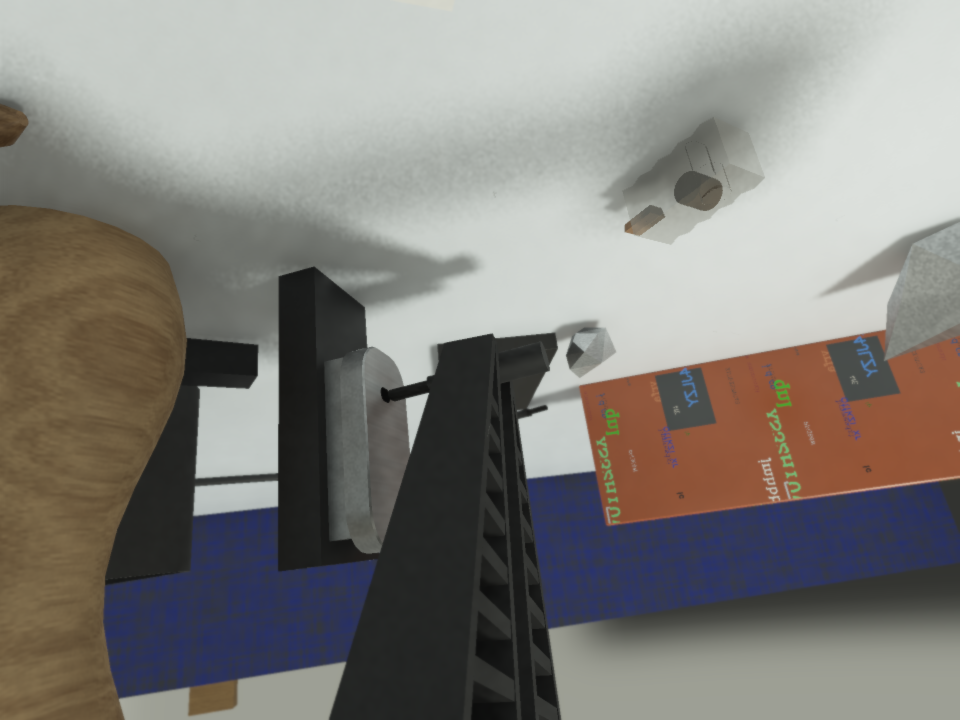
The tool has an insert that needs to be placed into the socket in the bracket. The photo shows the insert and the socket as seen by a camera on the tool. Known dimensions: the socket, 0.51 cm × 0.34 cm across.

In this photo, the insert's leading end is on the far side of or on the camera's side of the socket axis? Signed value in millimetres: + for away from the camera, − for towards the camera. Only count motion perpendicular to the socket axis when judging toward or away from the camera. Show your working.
Tip at (391, 395), socket at (385, 395)
Gap along the axis ≈ 0.2 mm
Pushed straight in, it lands at (391, 395)
Its miss has a component of 5.4 px away from the camera
Scale that way ≈ 1.55 px/mm
Offset = 5.4 / 1.55 = 3.5 mm
Answer: +3.5

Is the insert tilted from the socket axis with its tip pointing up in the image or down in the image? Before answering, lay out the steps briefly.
Tip at (391, 395)
30 mm back along its center line: (502, 367)
If it were straight, that would be at (503, 372)
The difference has a component of 5.4 px up in the image
At about 4.06 px/mm, that's 5.4 / 4.06 = 1.3 mm
Its back end leans asin(1.3 / 30) = 2° that way, so its tip points down in the image
Answer: Down

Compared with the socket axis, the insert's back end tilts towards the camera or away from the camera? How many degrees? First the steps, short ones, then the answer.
If it were straight, the insert would be seen about 67° from end-on
It's seen about 67° from end-on
Its back end leans 67 - 67 = 0°
Answer: 0°

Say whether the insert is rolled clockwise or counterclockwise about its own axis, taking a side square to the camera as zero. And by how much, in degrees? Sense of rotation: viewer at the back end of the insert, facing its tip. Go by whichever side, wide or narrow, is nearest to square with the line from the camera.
16° clockwise

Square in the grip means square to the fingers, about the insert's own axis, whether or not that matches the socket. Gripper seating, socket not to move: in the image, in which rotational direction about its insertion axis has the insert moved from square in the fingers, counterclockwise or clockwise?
Counterclockwise

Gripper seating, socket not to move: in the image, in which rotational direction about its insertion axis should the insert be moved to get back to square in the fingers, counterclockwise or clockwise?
Clockwise

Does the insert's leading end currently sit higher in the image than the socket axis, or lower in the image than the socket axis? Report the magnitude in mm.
0.5 mm lower
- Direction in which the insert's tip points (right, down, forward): [-0.94, 0.25, 0.22]
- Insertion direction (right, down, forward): [-0.95, 0.21, 0.22]
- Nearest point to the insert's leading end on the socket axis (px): (386, 394)
